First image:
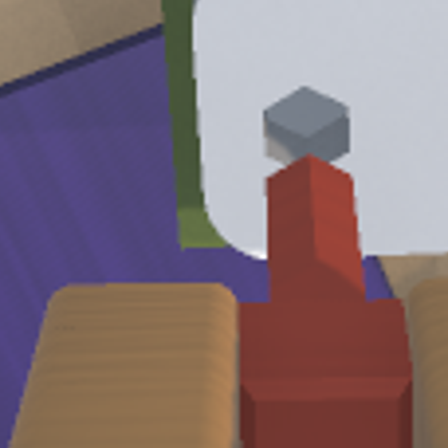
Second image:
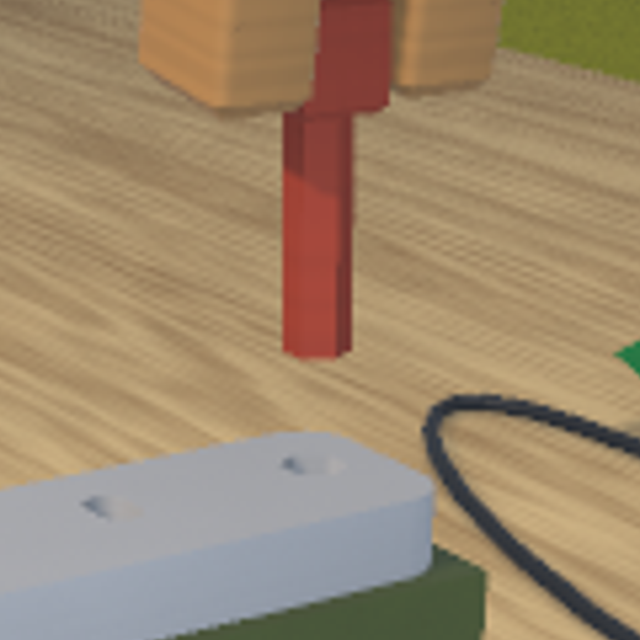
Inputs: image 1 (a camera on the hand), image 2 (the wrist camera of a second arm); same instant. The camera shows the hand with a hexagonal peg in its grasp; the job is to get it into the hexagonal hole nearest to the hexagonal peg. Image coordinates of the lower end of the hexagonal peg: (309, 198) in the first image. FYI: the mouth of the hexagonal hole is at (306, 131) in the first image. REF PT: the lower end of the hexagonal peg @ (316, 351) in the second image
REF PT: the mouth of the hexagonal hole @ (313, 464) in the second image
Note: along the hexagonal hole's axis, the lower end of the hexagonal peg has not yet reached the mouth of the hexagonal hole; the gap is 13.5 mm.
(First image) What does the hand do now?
It's lined up and straight, so slide it straight in.
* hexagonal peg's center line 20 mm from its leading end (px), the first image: (317, 319)
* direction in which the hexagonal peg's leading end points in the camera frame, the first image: [0.01, -0.44, 0.90]
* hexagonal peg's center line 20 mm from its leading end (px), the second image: (319, 172)
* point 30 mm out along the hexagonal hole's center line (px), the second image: (321, 205)
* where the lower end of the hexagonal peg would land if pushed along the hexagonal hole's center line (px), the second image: (313, 464)
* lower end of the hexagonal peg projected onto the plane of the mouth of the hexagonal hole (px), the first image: (305, 132)
